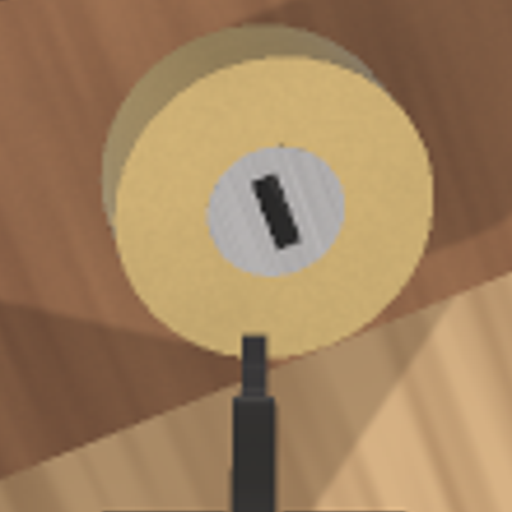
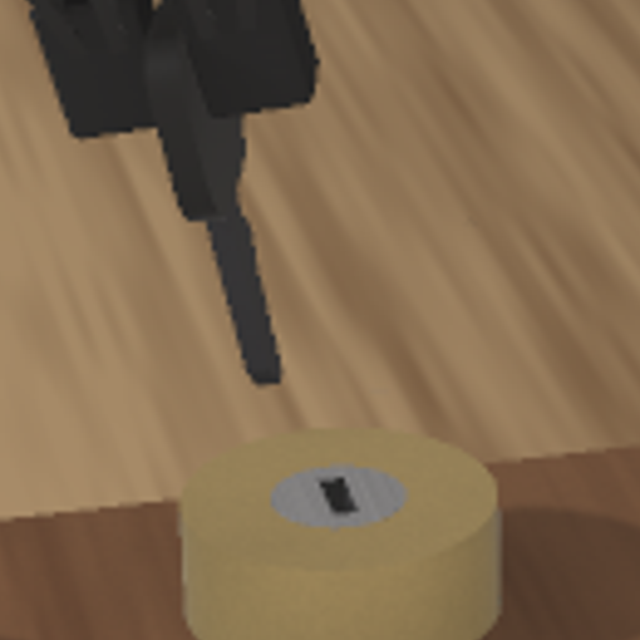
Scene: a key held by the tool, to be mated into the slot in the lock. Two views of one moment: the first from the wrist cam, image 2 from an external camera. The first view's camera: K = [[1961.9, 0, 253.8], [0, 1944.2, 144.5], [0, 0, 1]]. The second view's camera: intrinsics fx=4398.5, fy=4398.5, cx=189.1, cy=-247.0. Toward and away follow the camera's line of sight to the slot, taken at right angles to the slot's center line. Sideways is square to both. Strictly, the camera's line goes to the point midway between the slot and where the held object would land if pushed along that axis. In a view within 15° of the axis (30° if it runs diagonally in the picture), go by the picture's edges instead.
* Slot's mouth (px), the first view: (276, 211)
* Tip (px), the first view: (254, 346)
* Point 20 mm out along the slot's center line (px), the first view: (321, 292)
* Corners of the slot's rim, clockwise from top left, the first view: (250, 182), (275, 172), (301, 241), (277, 251)
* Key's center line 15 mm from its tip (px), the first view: (254, 437)
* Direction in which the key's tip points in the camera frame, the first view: [0.00, -0.41, 0.91]
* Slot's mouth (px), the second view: (338, 496)
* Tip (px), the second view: (270, 379)
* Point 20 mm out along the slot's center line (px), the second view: (330, 307)
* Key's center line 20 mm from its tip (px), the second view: (220, 194)
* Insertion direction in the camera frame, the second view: [0.05, 0.96, 0.29]
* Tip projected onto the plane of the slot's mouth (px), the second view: (276, 526)
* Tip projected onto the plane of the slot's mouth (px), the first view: (225, 280)
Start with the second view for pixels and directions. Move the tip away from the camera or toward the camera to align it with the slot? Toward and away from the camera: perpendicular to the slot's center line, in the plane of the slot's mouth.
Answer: Away
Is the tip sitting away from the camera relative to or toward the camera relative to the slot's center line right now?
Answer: Toward
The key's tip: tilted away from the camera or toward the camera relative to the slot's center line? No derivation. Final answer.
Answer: Away
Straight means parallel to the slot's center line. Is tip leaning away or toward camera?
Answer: away
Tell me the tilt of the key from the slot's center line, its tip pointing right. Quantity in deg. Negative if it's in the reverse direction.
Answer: +11
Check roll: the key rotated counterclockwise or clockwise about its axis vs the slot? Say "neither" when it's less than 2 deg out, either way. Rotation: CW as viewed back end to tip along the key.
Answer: Clockwise
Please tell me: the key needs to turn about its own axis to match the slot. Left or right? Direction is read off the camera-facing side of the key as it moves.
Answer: Right
